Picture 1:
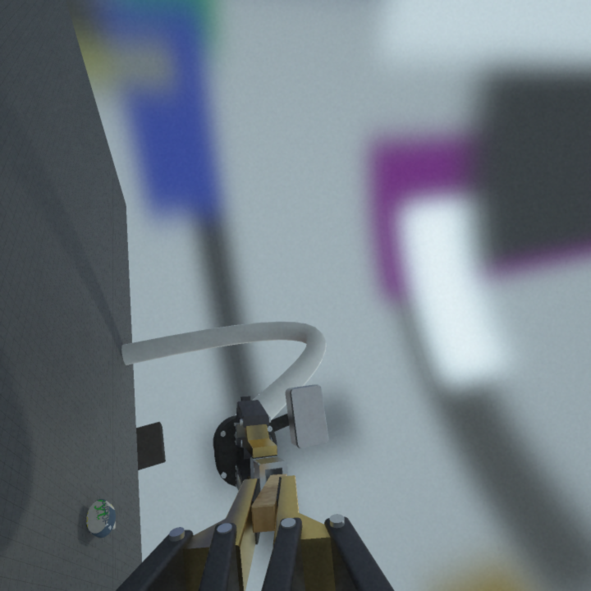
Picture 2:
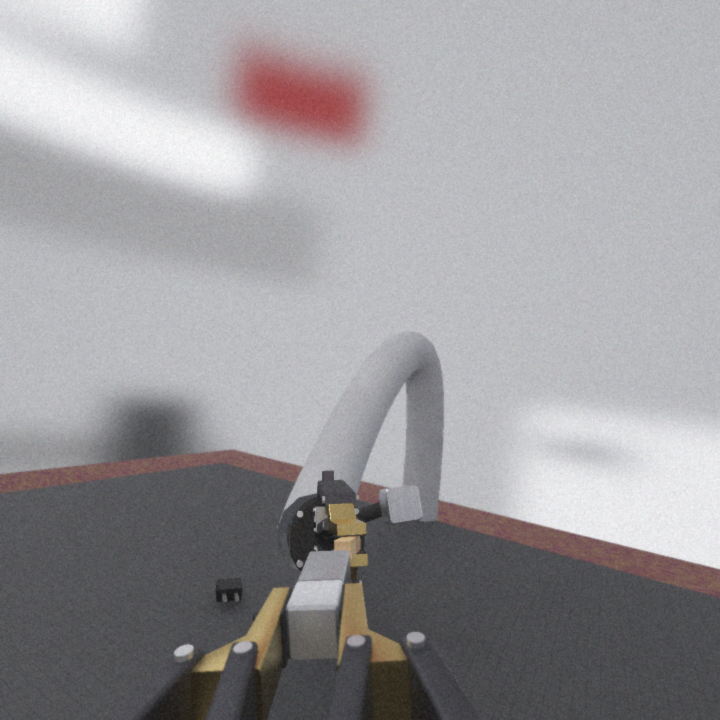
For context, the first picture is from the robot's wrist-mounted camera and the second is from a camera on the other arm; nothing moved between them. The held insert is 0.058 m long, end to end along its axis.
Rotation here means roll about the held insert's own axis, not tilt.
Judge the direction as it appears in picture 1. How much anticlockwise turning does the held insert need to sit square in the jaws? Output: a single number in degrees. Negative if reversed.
0
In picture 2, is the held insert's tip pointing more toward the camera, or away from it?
Toward
